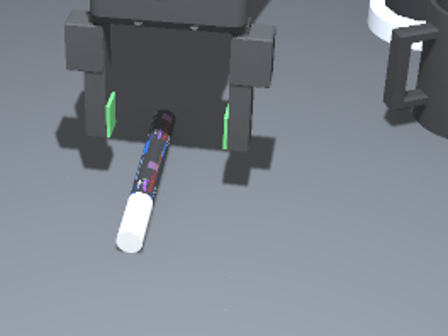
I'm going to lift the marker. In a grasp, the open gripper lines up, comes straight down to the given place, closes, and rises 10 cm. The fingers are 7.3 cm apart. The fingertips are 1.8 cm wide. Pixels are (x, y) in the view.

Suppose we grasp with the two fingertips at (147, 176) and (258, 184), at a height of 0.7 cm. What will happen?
A finger hits the marker on the way in.
